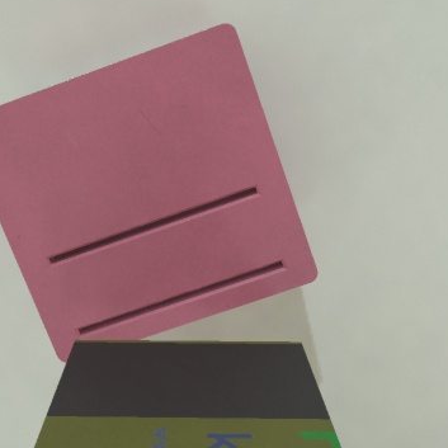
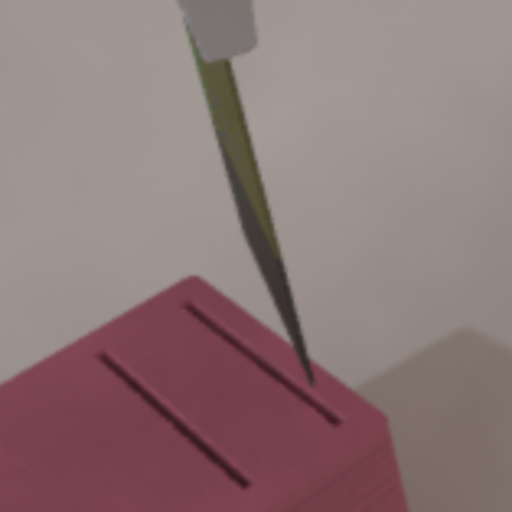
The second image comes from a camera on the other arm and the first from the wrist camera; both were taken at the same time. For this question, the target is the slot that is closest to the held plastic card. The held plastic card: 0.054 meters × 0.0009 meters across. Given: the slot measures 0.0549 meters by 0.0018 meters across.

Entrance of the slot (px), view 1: (179, 299)
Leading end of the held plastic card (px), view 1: (187, 342)
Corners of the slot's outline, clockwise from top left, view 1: (79, 329), (279, 262), (282, 269), (82, 335)
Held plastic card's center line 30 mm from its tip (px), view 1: (187, 423)
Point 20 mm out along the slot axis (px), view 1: (178, 339)
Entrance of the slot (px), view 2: (257, 357)
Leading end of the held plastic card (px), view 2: (277, 304)
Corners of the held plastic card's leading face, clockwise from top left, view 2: (245, 238), (249, 237), (314, 381), (309, 383)
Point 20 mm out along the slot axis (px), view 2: (234, 276)
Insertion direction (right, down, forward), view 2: [0.14, 0.83, 0.54]
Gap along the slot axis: 9.0 mm
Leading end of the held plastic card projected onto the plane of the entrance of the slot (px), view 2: (286, 340)
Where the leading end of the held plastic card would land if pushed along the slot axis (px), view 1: (187, 324)
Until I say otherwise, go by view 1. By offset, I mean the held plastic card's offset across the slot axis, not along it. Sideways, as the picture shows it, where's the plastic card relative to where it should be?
Too far right
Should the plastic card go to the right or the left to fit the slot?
It should go to the left.
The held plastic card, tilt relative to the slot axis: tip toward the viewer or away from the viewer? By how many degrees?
0 degrees
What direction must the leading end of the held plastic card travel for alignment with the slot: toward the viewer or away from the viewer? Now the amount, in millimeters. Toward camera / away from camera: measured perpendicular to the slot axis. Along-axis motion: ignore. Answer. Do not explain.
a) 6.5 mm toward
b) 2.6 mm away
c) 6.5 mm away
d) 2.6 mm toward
a
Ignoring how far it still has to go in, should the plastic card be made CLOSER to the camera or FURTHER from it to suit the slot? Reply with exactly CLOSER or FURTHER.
CLOSER
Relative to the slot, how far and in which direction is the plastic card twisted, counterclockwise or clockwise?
It's twisted 20° clockwise.
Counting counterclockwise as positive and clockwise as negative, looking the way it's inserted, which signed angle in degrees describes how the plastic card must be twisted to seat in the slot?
20°
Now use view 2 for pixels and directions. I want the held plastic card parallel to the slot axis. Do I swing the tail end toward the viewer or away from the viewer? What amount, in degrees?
0 degrees
